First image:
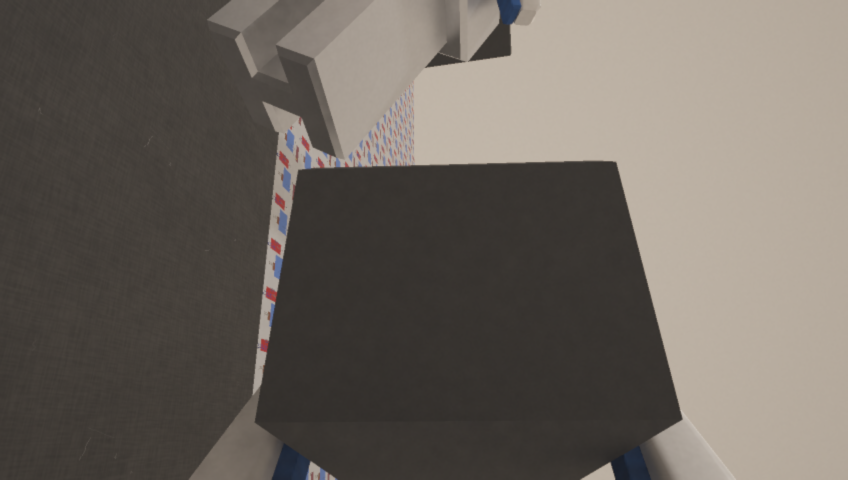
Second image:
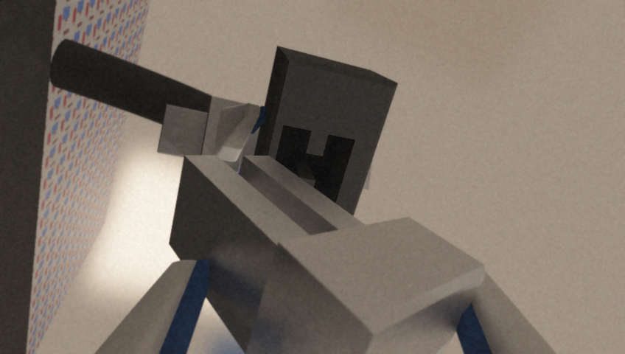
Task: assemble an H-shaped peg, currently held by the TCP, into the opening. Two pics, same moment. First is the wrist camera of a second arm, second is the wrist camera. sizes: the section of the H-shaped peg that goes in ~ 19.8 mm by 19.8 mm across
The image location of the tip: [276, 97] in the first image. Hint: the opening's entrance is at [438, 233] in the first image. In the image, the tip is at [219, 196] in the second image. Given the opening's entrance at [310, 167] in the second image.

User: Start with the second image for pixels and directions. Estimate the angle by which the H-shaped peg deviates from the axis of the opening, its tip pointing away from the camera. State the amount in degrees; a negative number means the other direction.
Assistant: -12
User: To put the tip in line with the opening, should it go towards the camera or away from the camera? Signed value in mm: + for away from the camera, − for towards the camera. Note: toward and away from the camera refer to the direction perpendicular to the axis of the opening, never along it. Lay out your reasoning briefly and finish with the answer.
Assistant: The second image: tip at [219, 196], opening at [310, 167]
The first image: tip at [276, 97], opening at [438, 233]
Let g be the gap along the axis, d the offset away from the second image's camera, and s the offset to the right in the second image
s ≈ -23.3 mm
In the second image it looks -1.9 mm out along the axis: 0.41 g + 0.88 d + 0.24 s = -1.9
In the first image it looks 21.2 mm out along the axis: 0.84 g + 0.51 d - 0.18 s = 21.2
Solving: g = 24.7 mm, d = -7.3 mm
So: +7.3
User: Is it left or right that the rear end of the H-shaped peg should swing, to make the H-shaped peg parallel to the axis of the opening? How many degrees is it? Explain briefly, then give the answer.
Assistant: Tip at [219, 196]
30 mm back along its center line: [305, 281]
If it were straight, that would be at [206, 289]
The difference has a component of 95.1 px right
At about 6.61 px/mm, that's 95.1 / 6.61 = 14.4 mm
Its rear end leans asin(14.4 / 30) = 29° that way, so its tip points left
So: left, 29°
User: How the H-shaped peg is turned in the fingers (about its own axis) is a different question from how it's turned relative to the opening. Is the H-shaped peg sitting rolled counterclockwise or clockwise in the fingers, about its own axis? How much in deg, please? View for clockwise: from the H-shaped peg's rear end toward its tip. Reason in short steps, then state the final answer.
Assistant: Across its tip, its midline runs from [211, 231] to [227, 157]
Square in the fingers, that would run from [225, 227] to [212, 160]
So it's rolled about 22° clockwise
So: clockwise, 22°
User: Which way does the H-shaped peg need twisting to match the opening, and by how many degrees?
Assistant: Counterclockwise, 2°
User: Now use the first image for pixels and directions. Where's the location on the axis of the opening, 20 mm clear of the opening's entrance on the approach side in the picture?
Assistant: [436, 120]
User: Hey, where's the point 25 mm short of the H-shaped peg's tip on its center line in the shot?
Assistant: [368, 8]
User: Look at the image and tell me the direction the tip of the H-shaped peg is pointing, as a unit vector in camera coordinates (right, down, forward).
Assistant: [-0.52, 0.74, -0.43]
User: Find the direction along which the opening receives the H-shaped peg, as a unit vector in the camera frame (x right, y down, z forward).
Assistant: [0.00, 0.85, -0.53]
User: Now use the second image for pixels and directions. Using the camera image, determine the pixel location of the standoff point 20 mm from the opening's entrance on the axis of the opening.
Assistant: [324, 198]
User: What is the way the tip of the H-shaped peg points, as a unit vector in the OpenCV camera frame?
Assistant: [-0.63, -0.44, 0.64]
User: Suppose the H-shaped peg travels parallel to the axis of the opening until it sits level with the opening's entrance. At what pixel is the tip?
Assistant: [224, 156]
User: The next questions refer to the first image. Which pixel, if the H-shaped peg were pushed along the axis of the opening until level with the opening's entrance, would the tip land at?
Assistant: [247, 231]
